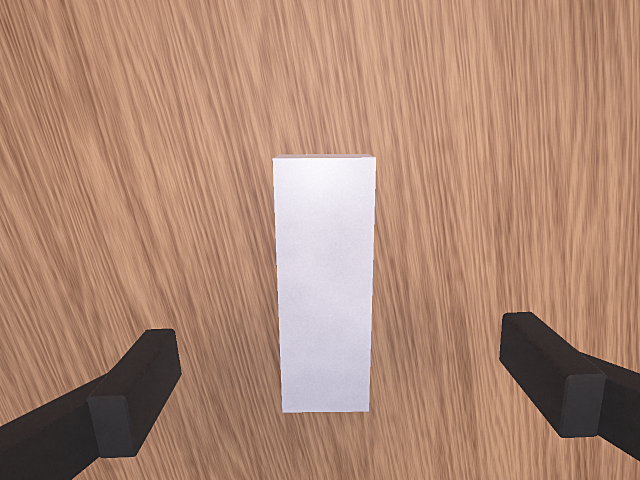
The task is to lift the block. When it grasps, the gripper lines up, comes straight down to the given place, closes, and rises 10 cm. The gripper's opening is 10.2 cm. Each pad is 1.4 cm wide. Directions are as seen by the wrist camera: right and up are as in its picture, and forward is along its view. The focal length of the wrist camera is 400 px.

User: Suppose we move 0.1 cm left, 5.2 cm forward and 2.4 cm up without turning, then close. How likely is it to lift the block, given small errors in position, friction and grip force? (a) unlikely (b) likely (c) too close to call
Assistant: c

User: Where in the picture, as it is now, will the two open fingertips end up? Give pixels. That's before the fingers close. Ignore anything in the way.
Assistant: [217, 266] and [445, 256]

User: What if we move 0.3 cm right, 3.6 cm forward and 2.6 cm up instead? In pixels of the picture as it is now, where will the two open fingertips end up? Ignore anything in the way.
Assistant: [217, 264] and [468, 252]

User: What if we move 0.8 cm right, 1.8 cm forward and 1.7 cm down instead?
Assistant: [219, 384] and [500, 371]
